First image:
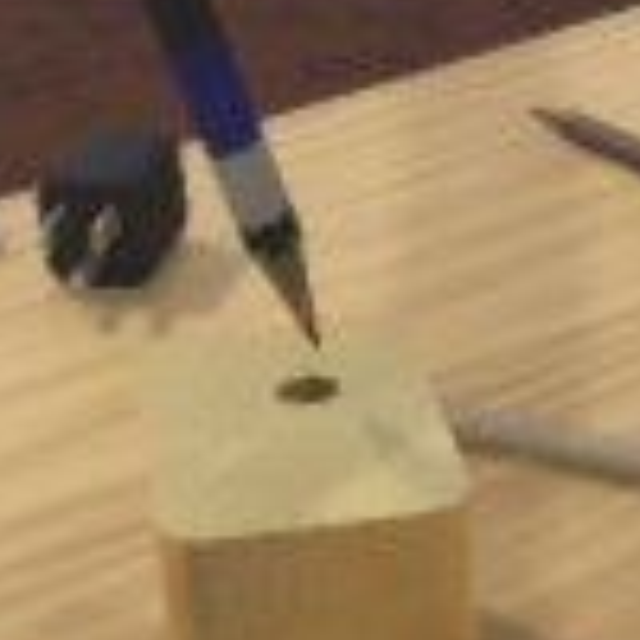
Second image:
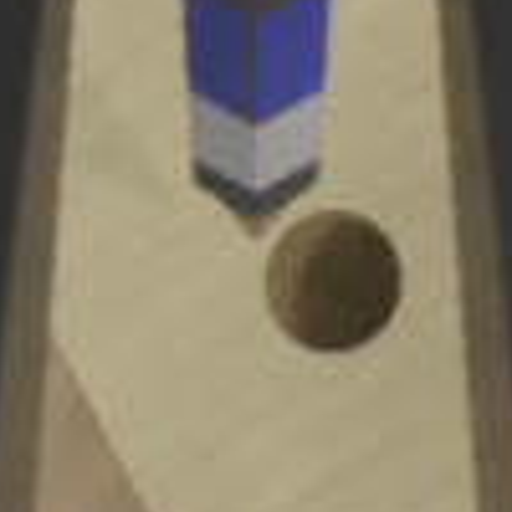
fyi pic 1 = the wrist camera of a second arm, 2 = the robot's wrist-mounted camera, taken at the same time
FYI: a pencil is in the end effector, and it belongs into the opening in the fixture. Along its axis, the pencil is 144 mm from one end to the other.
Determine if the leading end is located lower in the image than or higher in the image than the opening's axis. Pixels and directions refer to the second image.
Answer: Higher

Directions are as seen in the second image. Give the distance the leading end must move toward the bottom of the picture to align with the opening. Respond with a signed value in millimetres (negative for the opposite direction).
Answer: 2

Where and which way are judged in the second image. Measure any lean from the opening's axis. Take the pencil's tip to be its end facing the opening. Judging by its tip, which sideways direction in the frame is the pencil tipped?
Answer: Left

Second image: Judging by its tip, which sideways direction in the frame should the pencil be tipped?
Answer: Right

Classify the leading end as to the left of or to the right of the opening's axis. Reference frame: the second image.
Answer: Left

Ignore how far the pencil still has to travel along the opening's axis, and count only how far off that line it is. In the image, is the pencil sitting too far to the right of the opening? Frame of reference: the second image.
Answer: No

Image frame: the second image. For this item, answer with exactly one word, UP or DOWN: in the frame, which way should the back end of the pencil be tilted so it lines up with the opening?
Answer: DOWN

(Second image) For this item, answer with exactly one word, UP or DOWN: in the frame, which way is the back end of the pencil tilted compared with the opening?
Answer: UP
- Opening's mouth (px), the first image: x=307, y=390
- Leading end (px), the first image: x=317, y=346
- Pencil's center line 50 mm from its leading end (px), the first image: x=205, y=74
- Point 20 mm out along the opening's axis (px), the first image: x=298, y=281
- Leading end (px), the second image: x=255, y=232
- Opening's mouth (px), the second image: x=333, y=280
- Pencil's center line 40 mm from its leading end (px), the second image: x=255, y=38
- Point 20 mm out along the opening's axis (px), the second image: x=270, y=243
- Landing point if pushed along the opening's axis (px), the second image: x=286, y=251
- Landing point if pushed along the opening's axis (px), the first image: x=321, y=398

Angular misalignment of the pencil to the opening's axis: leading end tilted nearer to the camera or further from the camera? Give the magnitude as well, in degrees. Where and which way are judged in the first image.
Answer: Further, 1.5 degrees
